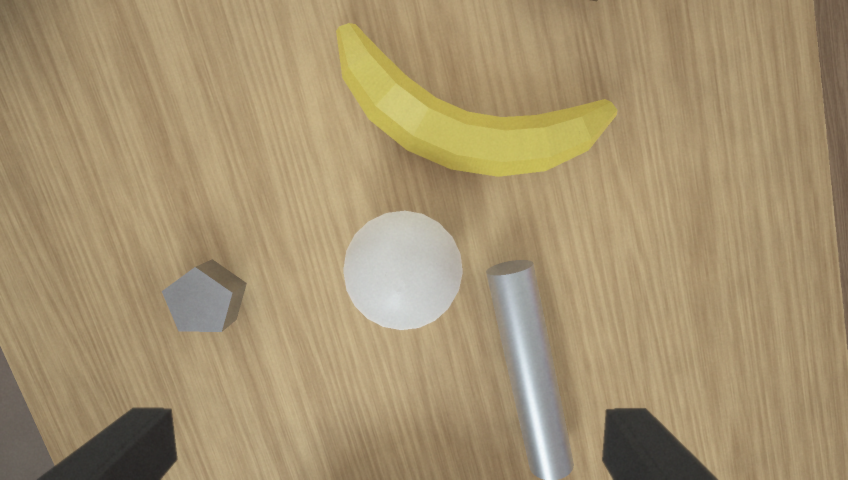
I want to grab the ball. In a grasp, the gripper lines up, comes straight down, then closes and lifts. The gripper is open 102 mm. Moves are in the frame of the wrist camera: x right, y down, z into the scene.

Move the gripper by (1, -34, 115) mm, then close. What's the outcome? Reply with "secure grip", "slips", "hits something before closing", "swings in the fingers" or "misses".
misses
